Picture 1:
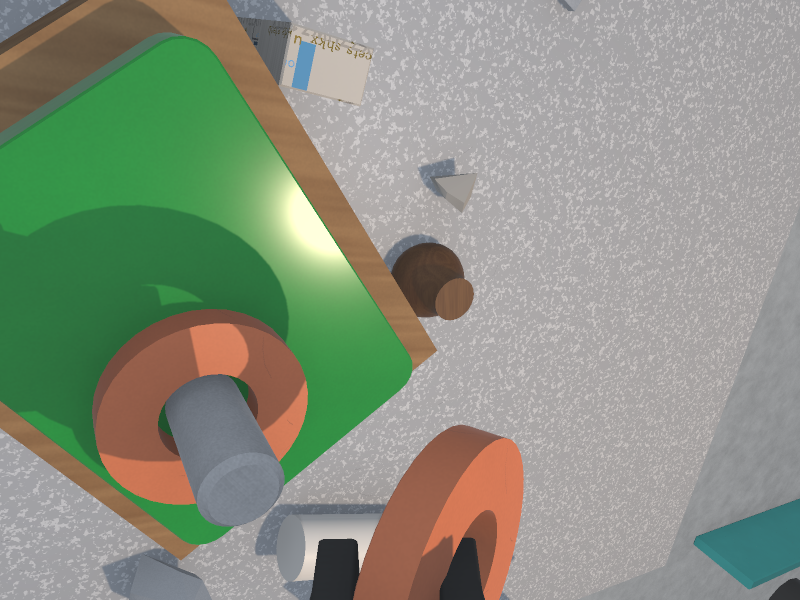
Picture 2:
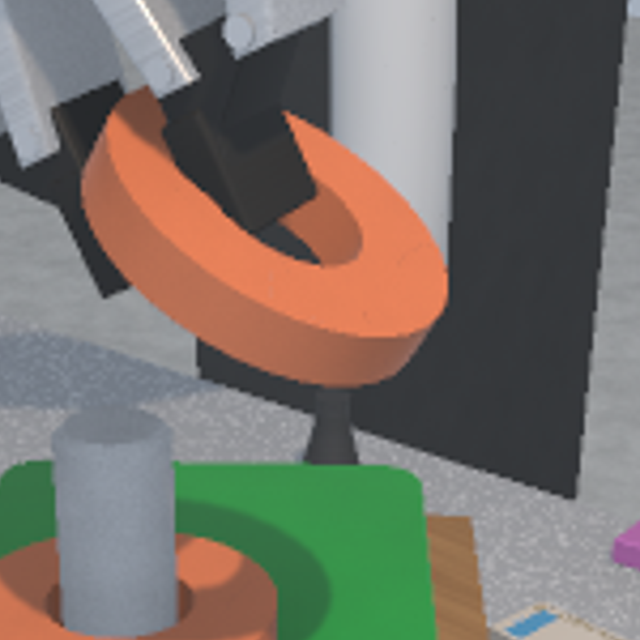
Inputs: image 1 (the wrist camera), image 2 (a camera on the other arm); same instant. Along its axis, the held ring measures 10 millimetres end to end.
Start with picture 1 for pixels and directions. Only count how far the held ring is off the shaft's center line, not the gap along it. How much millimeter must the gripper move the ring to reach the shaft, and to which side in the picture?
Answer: 27.5 mm to the left

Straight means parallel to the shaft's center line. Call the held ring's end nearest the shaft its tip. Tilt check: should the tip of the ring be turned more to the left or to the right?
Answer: right

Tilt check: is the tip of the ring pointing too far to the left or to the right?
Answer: left

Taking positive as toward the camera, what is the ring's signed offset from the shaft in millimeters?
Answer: -10.8 mm

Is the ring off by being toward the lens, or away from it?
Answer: Away from the lens, 10.8 mm.
